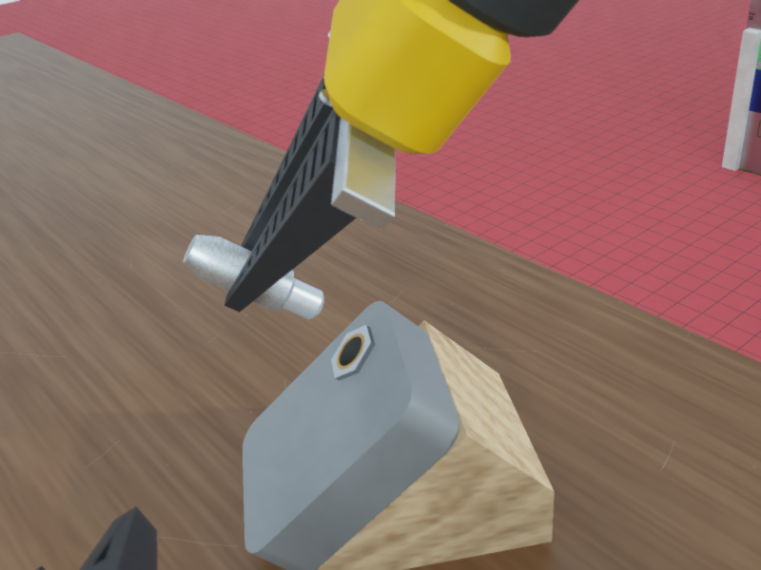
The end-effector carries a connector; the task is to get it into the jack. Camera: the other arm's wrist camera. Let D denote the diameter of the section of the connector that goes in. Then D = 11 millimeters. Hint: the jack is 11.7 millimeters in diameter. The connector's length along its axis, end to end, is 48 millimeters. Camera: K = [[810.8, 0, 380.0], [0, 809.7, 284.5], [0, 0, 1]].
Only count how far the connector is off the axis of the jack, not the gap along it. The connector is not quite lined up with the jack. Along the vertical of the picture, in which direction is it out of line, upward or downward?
Upward
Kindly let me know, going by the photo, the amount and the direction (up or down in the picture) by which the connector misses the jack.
Up, 6.7 mm
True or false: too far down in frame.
False
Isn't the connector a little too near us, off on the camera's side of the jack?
No
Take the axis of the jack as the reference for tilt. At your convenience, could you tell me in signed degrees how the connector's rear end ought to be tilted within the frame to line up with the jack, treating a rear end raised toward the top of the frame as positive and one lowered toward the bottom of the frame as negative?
+9.0°
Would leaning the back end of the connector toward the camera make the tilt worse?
No
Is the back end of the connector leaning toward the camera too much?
No
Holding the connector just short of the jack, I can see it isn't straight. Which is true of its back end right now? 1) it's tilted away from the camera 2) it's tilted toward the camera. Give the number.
1
